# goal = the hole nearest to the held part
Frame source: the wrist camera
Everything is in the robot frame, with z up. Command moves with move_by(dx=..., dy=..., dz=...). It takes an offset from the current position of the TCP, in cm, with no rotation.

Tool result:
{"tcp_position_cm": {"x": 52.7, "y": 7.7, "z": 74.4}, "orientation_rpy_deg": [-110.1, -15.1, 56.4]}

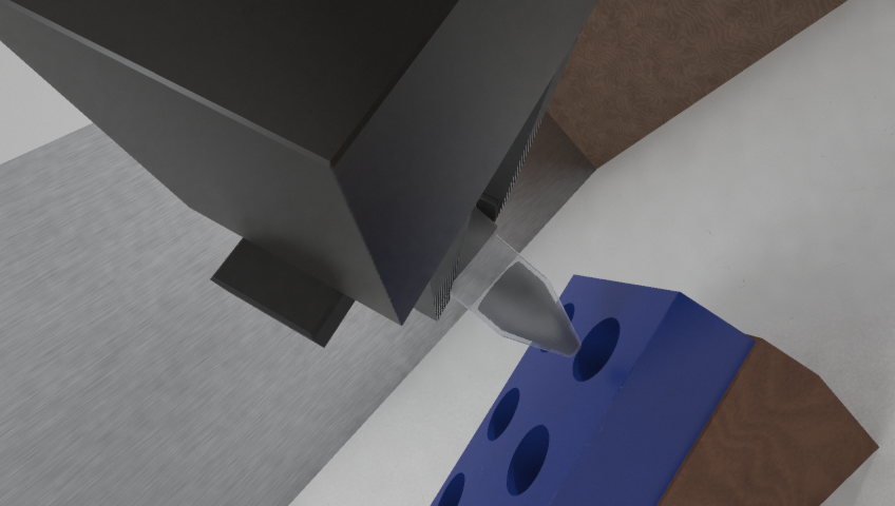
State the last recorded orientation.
[-110.1, -15.1, 56.4]

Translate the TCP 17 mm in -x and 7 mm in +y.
move_by(dx=-1.7, dy=0.7, dz=0.0)
